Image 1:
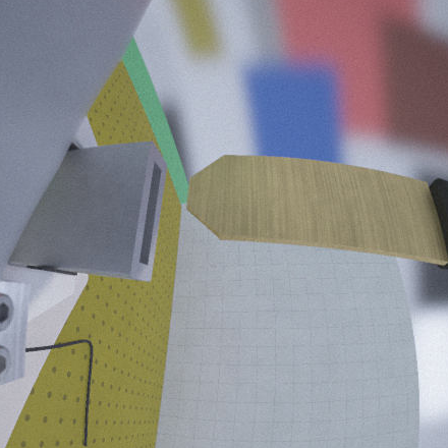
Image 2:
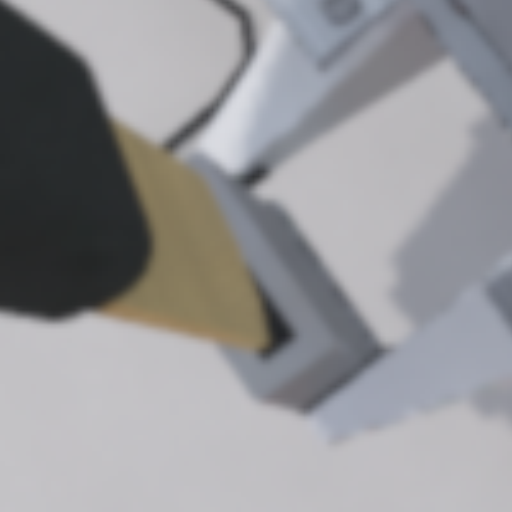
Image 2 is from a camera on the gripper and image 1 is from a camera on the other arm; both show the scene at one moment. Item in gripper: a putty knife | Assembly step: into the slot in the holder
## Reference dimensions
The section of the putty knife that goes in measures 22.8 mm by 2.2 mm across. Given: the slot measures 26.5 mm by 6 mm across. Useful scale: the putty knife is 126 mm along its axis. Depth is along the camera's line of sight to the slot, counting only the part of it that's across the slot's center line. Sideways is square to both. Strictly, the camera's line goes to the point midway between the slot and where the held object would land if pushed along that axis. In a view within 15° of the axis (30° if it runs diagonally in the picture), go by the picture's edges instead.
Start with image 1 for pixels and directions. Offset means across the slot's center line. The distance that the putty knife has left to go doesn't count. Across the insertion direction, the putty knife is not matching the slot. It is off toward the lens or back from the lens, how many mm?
Toward the lens, 1.8 mm.
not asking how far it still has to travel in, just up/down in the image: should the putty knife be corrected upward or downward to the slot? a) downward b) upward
a
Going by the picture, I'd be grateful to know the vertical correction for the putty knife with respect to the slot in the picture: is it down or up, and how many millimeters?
Down, 5.0 mm
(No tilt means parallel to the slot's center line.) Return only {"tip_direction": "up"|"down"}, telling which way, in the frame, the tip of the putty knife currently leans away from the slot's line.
{"tip_direction": "down"}
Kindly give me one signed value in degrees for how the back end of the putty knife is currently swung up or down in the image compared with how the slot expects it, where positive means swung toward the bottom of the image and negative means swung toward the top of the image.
-3°
